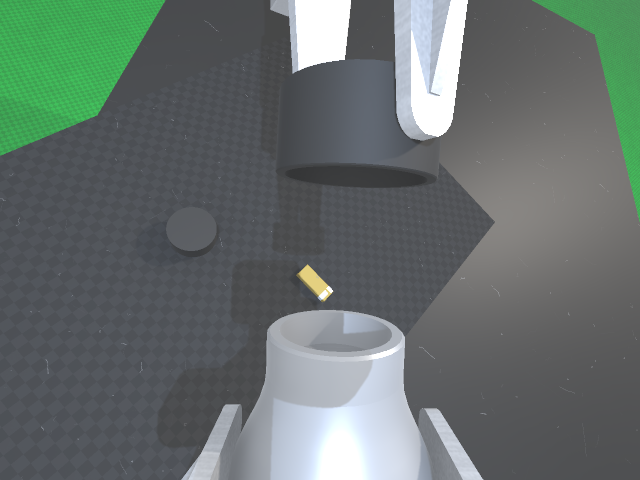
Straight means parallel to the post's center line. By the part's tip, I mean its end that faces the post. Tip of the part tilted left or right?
Left

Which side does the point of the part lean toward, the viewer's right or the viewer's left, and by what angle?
The viewer's left, 2°

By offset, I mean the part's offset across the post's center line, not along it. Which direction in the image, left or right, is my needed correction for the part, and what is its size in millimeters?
Left, 3.8 mm

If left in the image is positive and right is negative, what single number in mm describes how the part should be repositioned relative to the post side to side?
+3.8 mm

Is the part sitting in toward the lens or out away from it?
out
